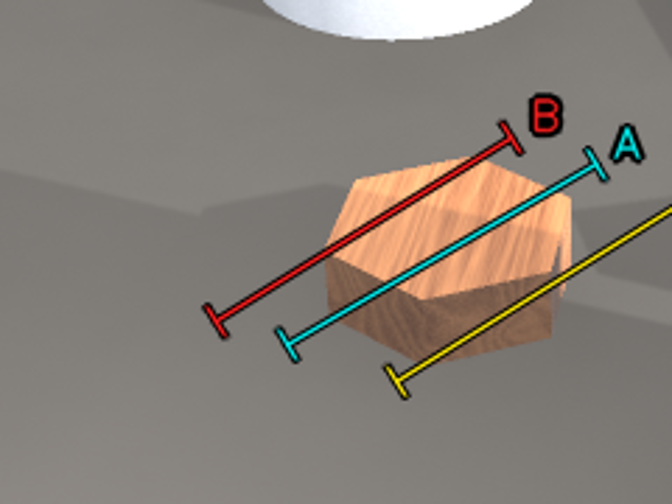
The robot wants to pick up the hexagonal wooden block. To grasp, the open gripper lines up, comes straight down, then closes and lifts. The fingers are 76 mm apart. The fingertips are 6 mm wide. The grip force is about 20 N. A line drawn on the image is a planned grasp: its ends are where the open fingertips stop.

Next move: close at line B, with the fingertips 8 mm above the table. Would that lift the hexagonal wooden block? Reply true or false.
false
